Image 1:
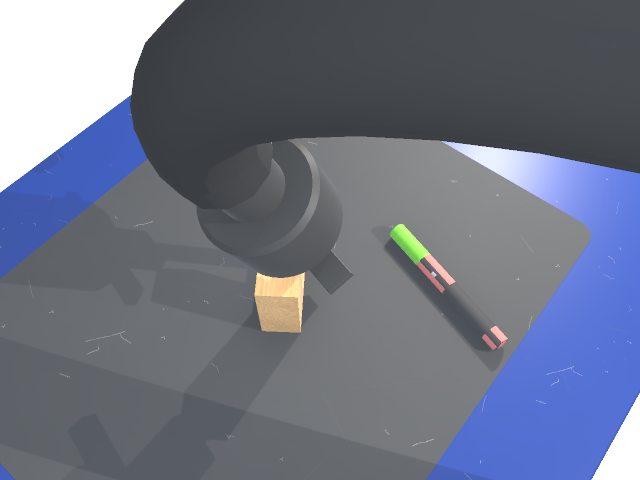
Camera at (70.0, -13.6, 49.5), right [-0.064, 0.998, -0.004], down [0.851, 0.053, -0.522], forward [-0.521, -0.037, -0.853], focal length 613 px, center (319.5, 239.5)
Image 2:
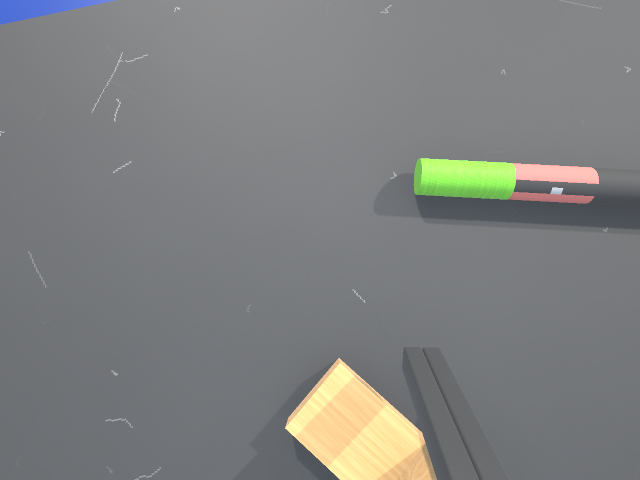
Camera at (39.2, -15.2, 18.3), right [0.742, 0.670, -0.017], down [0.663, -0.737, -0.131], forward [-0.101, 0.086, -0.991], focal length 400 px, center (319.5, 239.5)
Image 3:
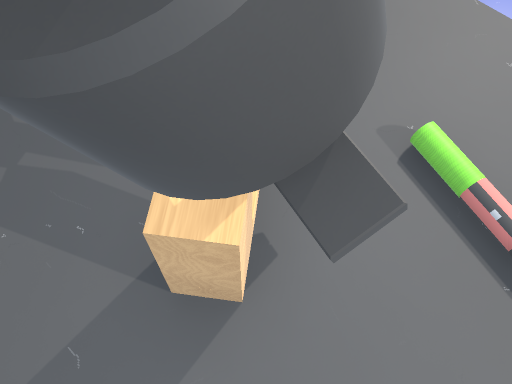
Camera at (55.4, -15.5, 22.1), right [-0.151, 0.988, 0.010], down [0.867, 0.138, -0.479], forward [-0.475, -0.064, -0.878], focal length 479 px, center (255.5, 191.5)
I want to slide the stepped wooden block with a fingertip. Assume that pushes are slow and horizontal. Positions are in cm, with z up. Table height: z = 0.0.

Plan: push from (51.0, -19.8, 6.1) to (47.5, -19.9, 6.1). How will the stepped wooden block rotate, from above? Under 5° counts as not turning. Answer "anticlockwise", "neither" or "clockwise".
clockwise
